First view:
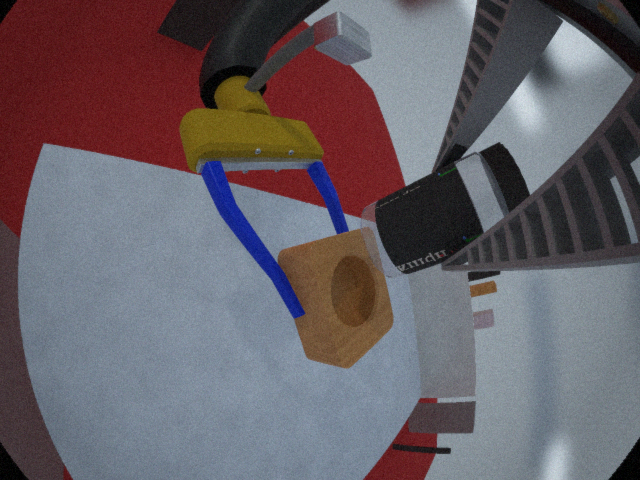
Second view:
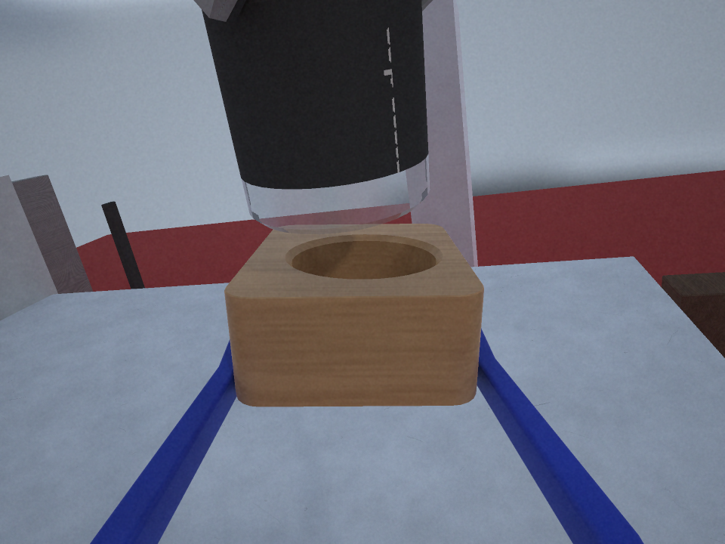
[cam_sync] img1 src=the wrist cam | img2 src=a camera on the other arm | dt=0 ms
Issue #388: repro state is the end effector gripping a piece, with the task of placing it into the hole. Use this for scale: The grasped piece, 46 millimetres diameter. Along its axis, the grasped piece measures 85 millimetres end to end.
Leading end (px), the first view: x=381, y=242
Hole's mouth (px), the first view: x=358, y=290
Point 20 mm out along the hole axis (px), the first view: x=384, y=289
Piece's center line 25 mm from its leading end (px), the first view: x=418, y=226
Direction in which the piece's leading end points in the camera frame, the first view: [-0.71, 0.36, 0.61]
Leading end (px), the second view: x=340, y=202
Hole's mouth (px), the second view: x=363, y=253
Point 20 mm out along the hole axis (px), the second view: x=363, y=192
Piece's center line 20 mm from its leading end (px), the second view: x=329, y=122
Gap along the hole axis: 22 mm
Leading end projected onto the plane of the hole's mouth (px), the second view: x=342, y=281
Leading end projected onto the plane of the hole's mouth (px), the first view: x=352, y=248

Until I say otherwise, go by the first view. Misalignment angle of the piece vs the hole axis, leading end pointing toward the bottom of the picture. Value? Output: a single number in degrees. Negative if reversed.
+10

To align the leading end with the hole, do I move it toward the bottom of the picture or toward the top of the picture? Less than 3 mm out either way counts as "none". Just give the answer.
Down

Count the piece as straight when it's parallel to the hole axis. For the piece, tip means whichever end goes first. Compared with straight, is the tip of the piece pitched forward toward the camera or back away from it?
The tip is pitched forward toward the camera.

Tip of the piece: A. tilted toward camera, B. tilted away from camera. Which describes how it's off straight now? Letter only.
A
